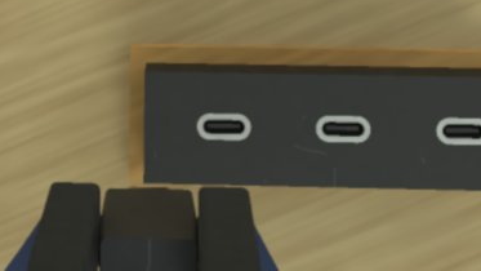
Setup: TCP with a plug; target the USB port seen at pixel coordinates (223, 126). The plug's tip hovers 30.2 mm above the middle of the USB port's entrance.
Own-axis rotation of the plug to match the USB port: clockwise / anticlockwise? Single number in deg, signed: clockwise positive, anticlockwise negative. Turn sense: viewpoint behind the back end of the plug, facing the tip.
0
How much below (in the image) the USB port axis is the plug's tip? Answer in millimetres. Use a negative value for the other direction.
3.7
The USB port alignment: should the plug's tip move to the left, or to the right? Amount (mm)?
14.7 mm right
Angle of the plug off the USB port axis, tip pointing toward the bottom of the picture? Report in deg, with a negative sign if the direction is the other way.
2
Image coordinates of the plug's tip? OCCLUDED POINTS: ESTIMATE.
(148, 194)
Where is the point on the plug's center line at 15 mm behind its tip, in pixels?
(148, 226)
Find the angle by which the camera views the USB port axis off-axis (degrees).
14
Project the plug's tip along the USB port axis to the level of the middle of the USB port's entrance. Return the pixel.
(152, 144)
